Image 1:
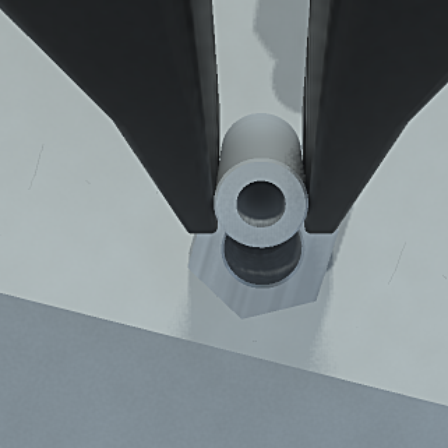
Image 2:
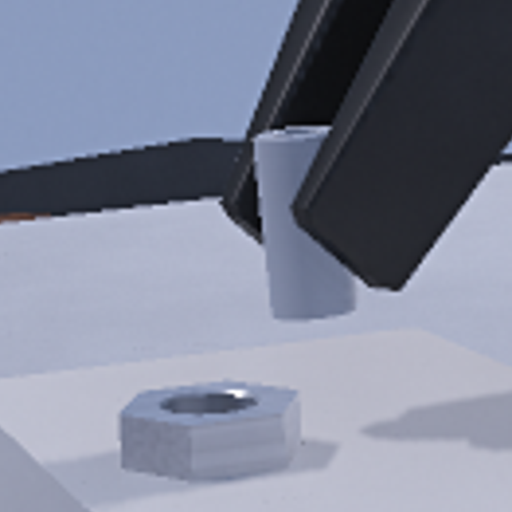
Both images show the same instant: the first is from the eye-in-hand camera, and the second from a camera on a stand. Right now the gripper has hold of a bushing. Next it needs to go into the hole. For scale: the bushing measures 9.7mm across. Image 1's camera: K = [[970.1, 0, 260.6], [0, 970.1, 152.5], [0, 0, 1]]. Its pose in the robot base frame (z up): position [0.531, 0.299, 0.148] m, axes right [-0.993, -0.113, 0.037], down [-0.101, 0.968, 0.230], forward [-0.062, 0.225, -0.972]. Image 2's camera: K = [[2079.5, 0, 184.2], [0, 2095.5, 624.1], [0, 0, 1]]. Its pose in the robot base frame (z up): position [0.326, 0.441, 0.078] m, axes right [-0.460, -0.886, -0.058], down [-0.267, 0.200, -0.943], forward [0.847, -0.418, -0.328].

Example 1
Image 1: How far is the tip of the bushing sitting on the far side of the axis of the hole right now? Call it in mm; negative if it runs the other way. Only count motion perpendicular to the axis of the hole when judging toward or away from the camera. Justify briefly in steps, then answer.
Image 1: leading end at (261, 151), hole at (263, 249)
Image 2: leading end at (315, 311), hole at (210, 402)
Let g be the gap along the axis, d the offset away from image 1's camera, and s the offset to the right in image 1
s ≈ 1.4 mm
In image 1 it looks -11.7 mm out along the axis: 0.33 g + 0.94 d - 0.02 s = -11.7
In image 2 it looks 9.3 mm out along the axis: 0.97 g - 0.15 d - 0.17 s = 9.3
Solving: g = 7.5 mm, d = -15.1 mm
=> -15.1

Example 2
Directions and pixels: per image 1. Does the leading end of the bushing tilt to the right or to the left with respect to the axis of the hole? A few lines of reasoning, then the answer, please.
Leading end at (261, 151)
10 mm back along its center line: (261, 176)
If it were straight, that would be at (264, 172)
The difference has a component of 3.9 px to the left
At about 9.0 px/mm, that's 3.9 / 9.0 = 0.4 mm
Its rear end leans asin(0.4 / 10) = 2° that way, so its leading end points to the right
=> Right

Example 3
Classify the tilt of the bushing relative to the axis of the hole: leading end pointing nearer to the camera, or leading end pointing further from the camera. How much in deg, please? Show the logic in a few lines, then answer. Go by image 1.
If it were straight, the bushing would be seen about 13° from end-on
It's seen about 16° from end-on
Its rear end leans 16 - 13 = 3° further from the camera, so its leading end points nearer to the camera
=> Nearer, 3 degrees
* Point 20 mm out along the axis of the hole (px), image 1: (270, 307)
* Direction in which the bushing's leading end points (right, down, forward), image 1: [0.00, -0.28, 0.96]
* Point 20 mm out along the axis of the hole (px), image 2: (199, 213)
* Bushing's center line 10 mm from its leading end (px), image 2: (306, 219)
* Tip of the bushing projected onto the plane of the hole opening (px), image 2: (317, 377)
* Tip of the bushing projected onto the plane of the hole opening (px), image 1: (258, 138)
